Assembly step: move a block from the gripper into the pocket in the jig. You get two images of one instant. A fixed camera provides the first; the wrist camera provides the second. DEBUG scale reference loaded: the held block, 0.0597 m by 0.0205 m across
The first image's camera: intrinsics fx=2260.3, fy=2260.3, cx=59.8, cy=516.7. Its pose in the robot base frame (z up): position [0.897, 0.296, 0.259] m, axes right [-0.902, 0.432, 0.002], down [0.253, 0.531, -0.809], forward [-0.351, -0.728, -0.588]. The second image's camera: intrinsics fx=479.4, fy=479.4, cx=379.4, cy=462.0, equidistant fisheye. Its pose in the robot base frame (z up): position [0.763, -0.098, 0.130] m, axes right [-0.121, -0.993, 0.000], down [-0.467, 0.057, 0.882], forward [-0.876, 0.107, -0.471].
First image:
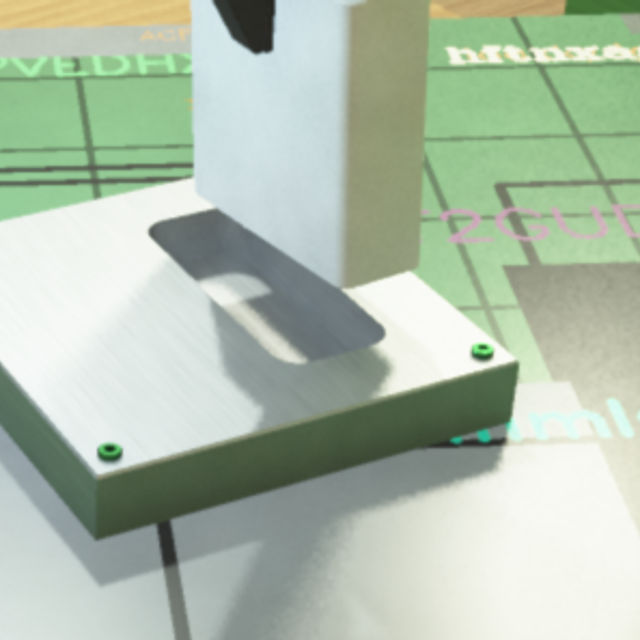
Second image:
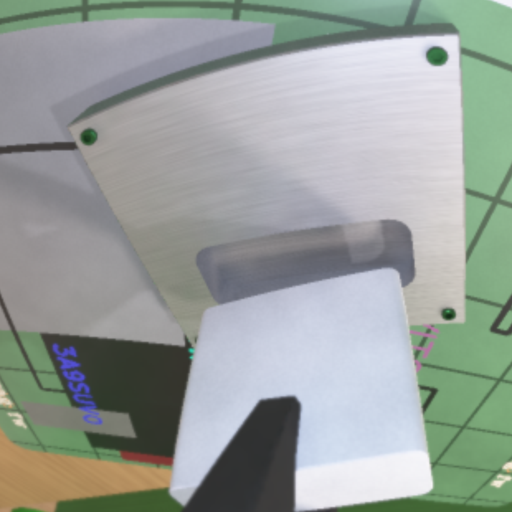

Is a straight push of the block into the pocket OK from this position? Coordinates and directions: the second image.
Not yet. Swing the block's back end 3.8 degrees to the left and 2.6 degrees further from the camera, pivoting on its leading end. Twist it 2.8 degrees clockwise, as seen from its back end. Move the block 0.0084 m nearer to the camera. Then guide it straight in.

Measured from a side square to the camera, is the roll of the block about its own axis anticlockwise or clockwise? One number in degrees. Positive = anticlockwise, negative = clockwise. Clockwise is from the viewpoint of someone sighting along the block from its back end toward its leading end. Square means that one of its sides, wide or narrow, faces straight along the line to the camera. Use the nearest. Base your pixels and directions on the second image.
18.5

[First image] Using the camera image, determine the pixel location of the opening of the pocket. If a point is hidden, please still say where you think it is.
(262, 280)

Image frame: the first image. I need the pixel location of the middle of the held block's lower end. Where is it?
(302, 227)

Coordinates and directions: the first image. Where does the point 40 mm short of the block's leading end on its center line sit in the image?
(304, 48)

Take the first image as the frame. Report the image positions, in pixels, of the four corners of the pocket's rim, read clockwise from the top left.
(137, 225), (241, 201), (398, 338), (286, 368)

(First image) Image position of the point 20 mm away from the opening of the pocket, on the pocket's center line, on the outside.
(267, 196)

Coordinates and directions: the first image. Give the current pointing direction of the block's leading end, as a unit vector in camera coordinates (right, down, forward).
[0.05, 0.84, 0.54]

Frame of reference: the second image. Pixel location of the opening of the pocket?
(304, 265)

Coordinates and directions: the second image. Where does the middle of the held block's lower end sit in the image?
(303, 311)

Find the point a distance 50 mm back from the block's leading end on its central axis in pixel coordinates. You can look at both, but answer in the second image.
(299, 455)

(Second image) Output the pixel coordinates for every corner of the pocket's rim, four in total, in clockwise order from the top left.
(189, 251), (410, 217), (416, 287), (219, 311)

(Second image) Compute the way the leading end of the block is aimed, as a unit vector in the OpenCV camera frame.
[-0.07, -0.87, 0.49]

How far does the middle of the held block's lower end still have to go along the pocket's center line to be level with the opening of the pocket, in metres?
0.0112 m

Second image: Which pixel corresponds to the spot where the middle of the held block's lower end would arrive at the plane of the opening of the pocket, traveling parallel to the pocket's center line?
(307, 286)

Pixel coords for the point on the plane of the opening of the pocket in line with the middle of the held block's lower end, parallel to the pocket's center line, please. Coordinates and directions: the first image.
(299, 273)

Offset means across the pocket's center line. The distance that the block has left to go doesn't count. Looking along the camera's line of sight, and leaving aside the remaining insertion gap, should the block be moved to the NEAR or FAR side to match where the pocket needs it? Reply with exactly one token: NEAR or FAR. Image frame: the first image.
NEAR

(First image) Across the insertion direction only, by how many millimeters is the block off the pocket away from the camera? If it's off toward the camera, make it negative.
+3.7 mm
